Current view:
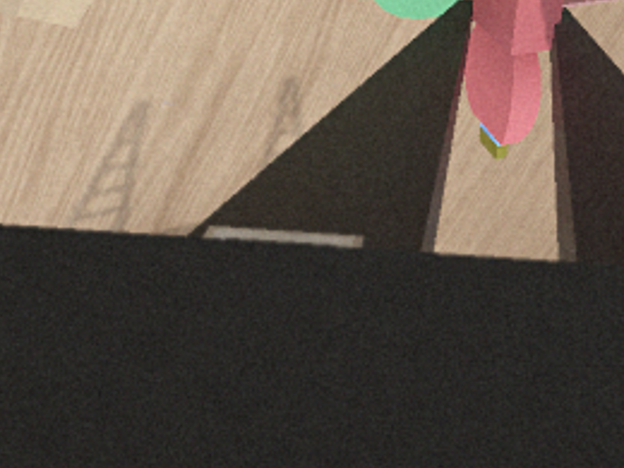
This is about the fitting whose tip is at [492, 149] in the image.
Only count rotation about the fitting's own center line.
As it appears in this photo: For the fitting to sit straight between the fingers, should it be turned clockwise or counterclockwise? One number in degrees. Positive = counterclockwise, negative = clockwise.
-30
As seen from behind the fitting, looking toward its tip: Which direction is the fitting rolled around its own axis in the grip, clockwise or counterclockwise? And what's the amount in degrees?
30° counterclockwise
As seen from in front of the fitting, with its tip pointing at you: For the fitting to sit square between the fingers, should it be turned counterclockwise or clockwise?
counterclockwise
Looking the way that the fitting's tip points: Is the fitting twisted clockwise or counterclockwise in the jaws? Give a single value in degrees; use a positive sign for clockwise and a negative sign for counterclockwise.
-30
